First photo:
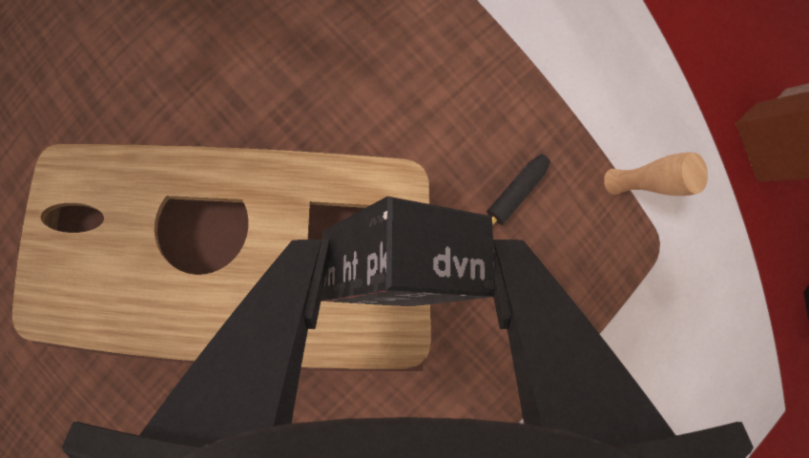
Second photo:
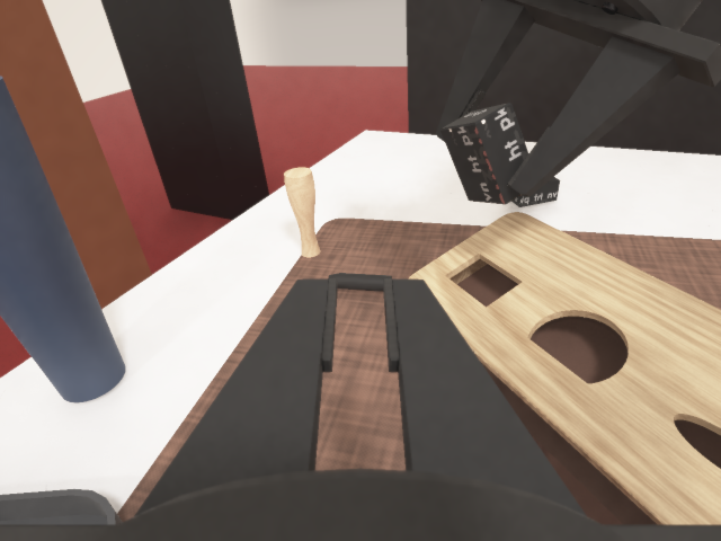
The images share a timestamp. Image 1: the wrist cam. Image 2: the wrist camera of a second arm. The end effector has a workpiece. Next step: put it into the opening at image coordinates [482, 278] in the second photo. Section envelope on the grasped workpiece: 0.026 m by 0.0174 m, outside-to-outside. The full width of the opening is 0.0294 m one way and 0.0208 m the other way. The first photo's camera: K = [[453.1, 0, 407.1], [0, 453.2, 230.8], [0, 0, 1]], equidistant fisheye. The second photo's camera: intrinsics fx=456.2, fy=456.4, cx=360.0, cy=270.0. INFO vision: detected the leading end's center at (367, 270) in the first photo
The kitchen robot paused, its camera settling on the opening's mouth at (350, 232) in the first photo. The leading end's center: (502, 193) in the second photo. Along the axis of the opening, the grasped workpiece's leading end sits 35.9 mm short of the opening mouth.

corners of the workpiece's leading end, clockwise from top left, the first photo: (324, 234), (407, 245), (407, 303), (321, 298)
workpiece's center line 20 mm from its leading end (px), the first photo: (407, 259)
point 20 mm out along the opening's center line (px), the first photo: (357, 217)
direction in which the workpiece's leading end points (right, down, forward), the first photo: [-0.53, 0.20, 0.83]
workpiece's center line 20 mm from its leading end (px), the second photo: (485, 149)
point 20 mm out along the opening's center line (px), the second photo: (475, 245)
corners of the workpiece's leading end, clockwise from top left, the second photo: (471, 201), (499, 184), (536, 185), (505, 204)
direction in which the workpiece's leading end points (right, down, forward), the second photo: [0.44, 0.83, 0.34]
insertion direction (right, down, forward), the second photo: [0.31, 0.72, 0.62]
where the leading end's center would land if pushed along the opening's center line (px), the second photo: (511, 256)
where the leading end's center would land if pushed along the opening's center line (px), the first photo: (353, 287)

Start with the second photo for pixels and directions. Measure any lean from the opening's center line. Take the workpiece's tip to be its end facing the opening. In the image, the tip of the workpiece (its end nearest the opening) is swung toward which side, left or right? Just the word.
right

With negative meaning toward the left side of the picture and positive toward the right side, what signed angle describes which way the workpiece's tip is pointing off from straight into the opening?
+11°

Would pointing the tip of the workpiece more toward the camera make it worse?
Yes

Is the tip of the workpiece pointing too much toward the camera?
Yes

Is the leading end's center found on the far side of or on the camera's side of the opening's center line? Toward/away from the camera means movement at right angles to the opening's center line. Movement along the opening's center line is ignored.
far side

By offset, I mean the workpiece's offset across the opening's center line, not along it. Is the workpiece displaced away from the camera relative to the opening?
Yes
